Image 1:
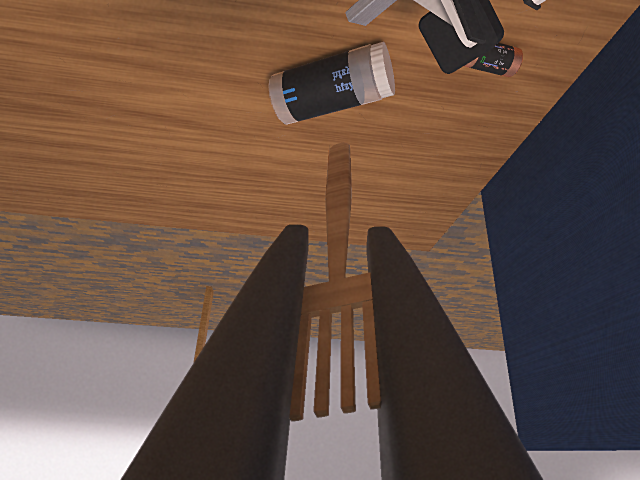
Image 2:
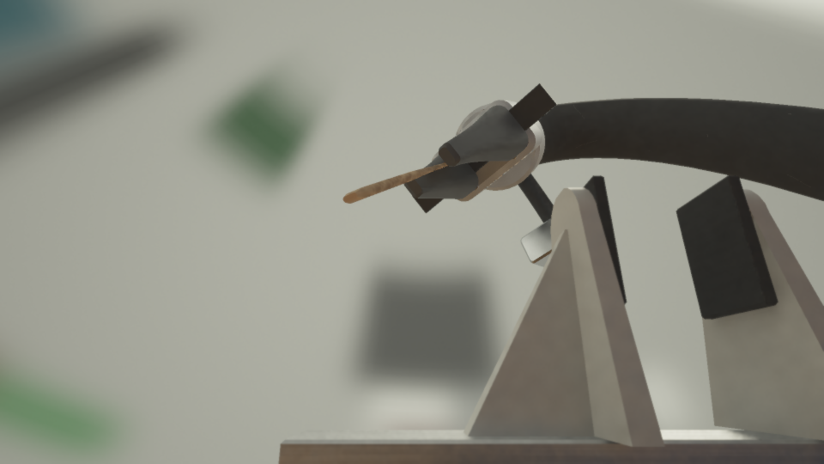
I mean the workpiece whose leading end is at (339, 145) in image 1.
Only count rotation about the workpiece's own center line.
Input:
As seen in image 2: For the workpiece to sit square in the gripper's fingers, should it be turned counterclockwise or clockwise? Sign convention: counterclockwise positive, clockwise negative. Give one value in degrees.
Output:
18.5
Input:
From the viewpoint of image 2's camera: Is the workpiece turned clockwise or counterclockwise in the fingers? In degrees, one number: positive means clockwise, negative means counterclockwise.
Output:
18.5
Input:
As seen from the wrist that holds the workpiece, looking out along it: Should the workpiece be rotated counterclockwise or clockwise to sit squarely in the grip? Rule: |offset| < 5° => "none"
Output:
clockwise
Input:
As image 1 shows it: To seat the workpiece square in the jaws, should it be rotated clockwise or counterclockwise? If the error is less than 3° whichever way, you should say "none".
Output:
clockwise
